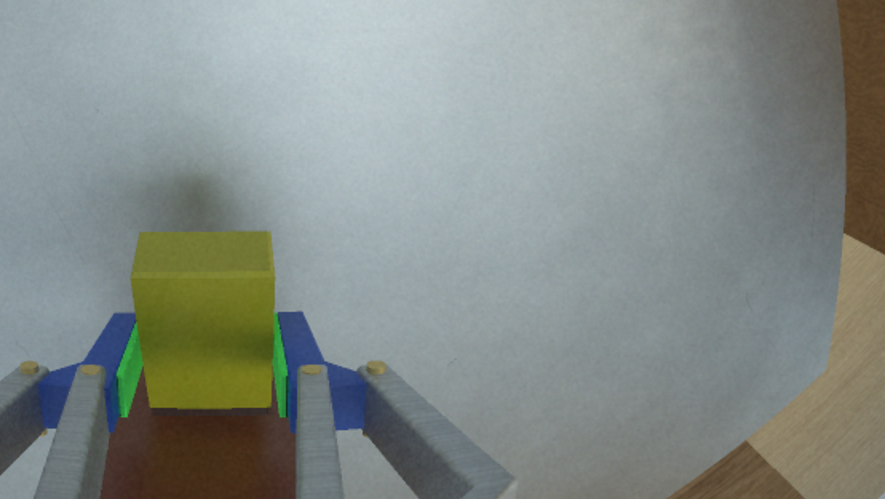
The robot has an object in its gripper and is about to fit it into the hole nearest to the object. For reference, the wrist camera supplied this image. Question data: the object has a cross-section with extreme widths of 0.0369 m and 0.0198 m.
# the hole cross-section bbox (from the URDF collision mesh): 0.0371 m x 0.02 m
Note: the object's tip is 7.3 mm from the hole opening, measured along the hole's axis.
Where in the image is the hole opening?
(209, 394)
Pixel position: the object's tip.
(211, 386)
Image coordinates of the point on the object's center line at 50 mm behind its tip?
(204, 268)
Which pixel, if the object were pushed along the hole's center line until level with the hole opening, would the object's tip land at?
(210, 403)
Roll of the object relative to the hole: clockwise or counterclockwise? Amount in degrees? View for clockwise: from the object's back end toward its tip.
Clockwise, 3.5°
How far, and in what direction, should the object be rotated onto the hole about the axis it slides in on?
3.5 degrees counterclockwise
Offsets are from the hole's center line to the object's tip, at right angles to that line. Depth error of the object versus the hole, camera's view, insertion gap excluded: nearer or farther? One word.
nearer
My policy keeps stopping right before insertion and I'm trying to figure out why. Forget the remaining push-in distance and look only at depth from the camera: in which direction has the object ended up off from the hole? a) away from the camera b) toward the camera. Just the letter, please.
b
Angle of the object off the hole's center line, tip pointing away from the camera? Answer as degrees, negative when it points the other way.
11.0
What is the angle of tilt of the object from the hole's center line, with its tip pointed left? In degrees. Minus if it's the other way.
-3.4
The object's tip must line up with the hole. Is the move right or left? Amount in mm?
Left, 0.3 mm
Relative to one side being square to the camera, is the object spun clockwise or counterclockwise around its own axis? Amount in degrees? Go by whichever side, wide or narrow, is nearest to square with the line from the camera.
Clockwise, 3.6°
